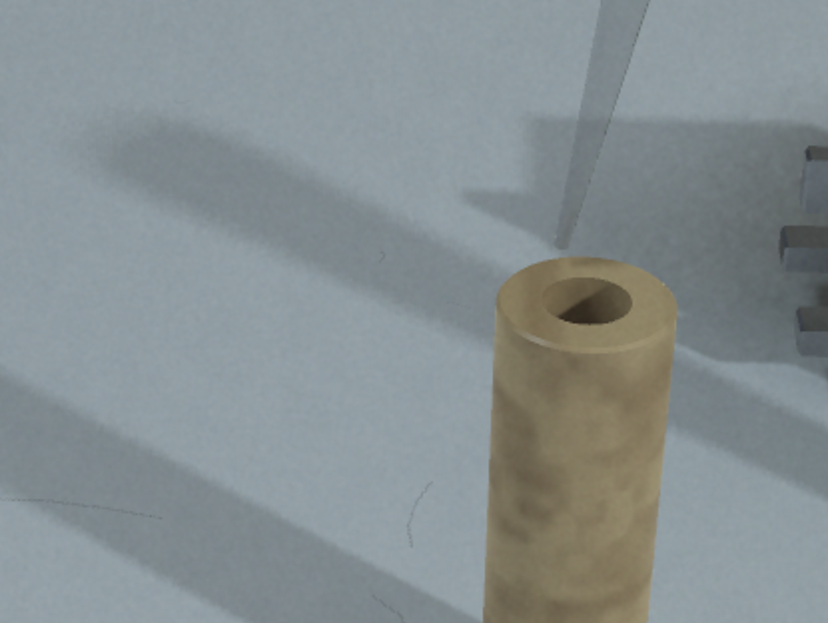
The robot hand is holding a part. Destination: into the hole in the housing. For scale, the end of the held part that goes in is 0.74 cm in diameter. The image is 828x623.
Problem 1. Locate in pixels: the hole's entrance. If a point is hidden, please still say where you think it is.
(586, 300)
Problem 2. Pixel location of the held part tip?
(560, 246)
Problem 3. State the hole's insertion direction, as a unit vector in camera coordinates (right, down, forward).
[-0.01, 0.81, 0.58]
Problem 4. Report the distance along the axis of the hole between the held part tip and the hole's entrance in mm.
2.0 mm
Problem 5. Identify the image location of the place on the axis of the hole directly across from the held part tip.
(587, 283)
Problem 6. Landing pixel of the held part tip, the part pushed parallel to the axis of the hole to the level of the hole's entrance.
(559, 263)
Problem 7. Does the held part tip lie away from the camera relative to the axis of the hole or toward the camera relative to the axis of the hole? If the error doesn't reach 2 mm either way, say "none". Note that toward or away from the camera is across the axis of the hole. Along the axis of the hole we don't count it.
Away
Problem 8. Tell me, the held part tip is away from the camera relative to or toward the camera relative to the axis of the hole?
Away
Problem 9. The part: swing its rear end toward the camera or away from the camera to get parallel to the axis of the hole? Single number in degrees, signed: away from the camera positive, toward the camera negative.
-5
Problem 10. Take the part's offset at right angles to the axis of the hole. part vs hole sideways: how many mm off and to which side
2.9 mm, left
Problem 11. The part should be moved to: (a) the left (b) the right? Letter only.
b
